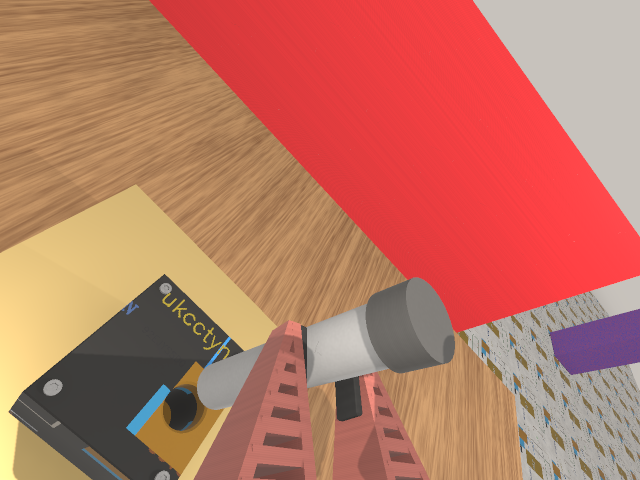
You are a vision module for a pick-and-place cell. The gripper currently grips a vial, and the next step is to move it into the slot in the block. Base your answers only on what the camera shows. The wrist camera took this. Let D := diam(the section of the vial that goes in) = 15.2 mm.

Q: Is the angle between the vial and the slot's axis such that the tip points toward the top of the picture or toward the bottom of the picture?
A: Up

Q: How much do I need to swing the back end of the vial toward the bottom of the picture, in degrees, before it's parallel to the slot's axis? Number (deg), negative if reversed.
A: -2

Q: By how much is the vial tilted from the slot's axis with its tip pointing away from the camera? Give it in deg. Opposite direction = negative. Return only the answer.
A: -4

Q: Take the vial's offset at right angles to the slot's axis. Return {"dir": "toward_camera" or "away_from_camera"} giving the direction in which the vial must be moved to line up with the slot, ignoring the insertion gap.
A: {"dir": "away_from_camera"}

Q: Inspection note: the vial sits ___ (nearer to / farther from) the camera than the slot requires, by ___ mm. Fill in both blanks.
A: Nearer to, 1.5 mm

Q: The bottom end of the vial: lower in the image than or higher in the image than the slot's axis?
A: Higher

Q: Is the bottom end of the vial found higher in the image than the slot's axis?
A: Yes
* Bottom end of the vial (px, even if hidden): (215, 386)
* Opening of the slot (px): (185, 406)
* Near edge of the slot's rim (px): (164, 414)
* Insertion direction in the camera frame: [-0.65, 0.45, 0.61]
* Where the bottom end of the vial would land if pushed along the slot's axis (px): (180, 400)
